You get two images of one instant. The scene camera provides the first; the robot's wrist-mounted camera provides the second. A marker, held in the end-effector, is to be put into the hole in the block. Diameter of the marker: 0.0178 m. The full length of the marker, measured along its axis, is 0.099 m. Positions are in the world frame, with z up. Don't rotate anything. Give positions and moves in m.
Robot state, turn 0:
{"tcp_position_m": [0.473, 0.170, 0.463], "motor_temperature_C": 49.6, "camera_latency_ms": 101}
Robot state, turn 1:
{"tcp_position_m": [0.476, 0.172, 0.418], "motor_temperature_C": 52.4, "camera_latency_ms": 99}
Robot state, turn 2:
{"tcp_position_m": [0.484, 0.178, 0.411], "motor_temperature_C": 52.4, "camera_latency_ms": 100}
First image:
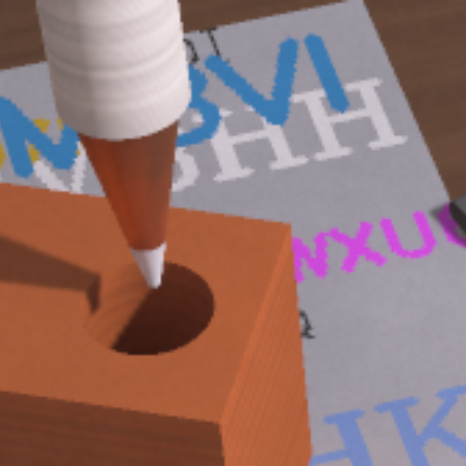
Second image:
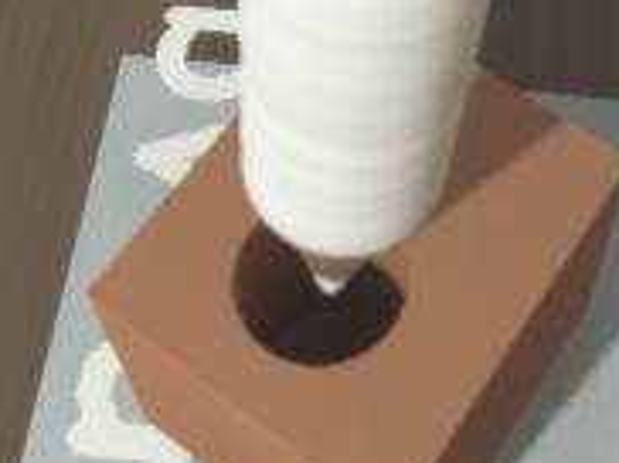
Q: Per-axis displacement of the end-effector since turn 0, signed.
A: [0.011, 0.008, -0.052]
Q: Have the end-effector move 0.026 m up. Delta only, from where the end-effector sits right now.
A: [0.000, 0.000, 0.026]
